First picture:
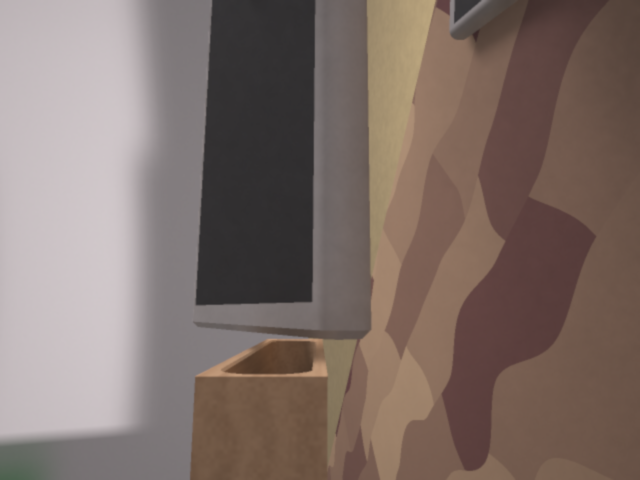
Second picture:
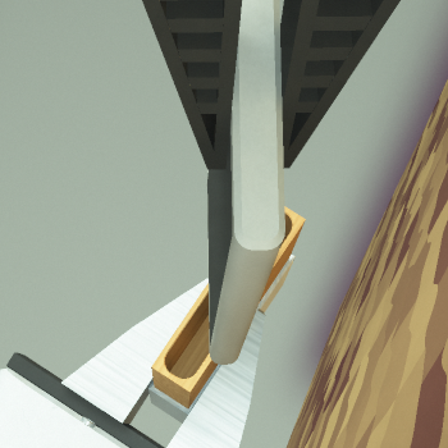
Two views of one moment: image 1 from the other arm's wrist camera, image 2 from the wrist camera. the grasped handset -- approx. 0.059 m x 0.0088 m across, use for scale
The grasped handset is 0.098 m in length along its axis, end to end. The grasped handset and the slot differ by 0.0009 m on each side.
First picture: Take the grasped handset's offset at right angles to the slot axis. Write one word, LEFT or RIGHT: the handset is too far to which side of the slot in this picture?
LEFT
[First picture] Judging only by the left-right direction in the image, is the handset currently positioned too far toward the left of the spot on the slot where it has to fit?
Yes
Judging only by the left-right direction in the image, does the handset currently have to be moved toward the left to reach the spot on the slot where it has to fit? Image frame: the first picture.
No
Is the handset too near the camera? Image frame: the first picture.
No
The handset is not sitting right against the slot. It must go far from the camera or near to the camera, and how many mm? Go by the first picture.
Near to the camera, by 4.7 mm.
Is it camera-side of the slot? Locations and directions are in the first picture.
No.
